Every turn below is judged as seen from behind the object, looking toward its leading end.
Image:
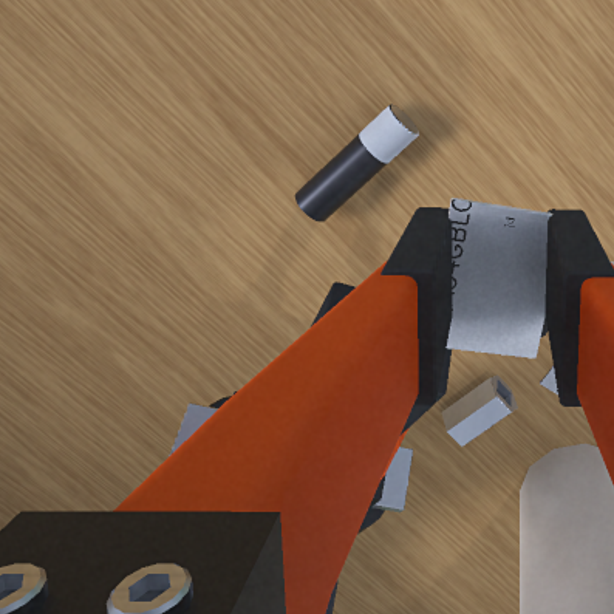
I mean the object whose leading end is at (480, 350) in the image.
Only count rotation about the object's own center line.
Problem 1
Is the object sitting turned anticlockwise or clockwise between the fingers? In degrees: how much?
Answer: Anticlockwise, 8°
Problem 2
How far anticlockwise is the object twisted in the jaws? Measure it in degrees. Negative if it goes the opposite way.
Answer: 8
